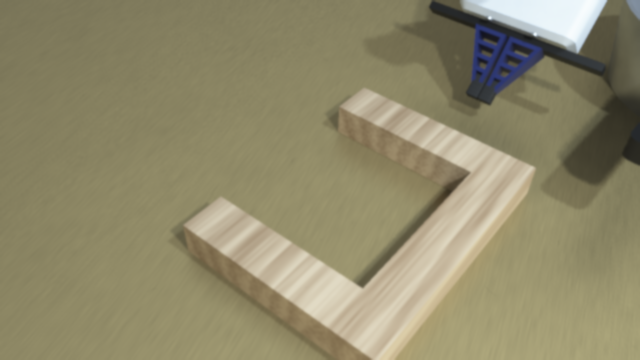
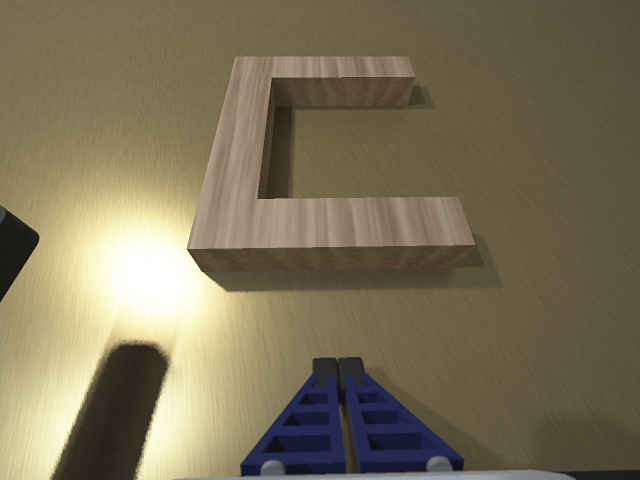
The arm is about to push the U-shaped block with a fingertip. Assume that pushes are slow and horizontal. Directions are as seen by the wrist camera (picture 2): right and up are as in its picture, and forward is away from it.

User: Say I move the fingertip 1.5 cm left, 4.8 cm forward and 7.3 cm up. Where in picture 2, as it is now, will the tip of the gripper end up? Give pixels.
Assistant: [303, 193]

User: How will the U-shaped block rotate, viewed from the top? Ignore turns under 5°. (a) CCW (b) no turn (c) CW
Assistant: b
